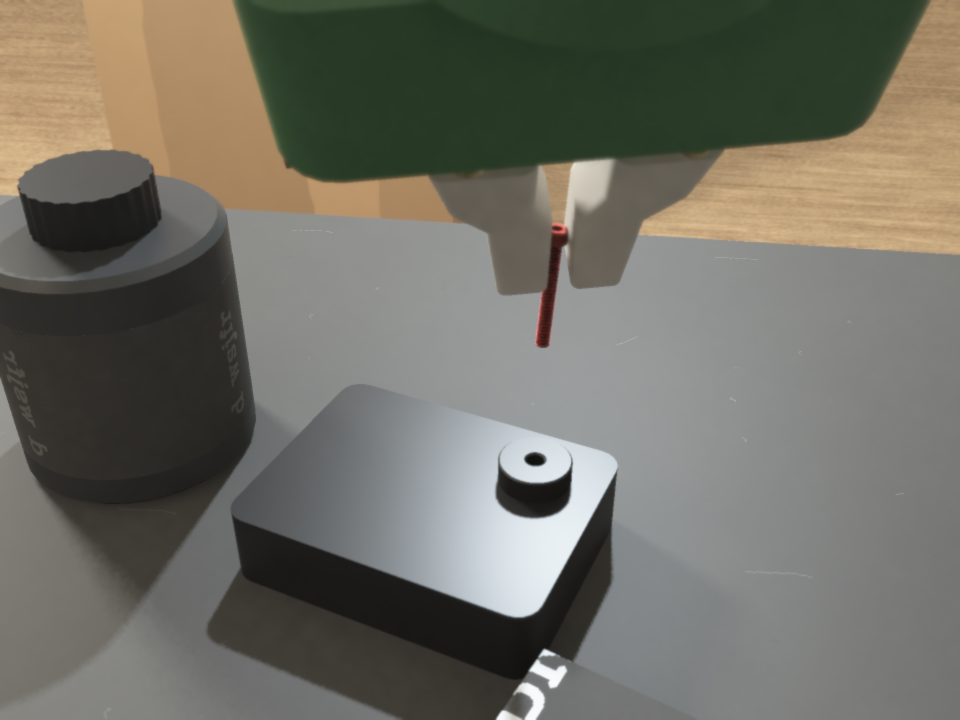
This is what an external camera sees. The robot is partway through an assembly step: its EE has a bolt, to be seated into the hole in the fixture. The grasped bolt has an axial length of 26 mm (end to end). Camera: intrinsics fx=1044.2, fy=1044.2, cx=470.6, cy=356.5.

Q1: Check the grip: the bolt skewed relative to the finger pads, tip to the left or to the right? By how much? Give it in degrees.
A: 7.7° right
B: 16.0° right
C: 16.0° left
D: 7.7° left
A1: D
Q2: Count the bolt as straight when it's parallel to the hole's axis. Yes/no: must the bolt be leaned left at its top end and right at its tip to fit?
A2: yes
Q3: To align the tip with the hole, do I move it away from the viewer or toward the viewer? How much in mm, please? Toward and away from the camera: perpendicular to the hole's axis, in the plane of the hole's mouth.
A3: 4.6 mm away
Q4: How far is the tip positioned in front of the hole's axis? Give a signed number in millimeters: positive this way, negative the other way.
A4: 4.6
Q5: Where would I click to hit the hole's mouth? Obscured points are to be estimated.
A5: (535, 459)
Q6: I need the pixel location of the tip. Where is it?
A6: (542, 344)
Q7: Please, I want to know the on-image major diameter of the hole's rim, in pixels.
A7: 19
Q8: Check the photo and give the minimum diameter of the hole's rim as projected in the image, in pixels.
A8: 12
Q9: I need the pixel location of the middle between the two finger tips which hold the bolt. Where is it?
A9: (555, 259)
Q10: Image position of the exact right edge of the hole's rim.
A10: (544, 459)
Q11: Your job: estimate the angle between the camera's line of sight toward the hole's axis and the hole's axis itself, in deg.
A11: 50.5
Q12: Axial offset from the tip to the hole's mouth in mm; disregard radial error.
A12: 33.8 mm
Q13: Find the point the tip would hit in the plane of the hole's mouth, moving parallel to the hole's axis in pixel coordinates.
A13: (536, 472)
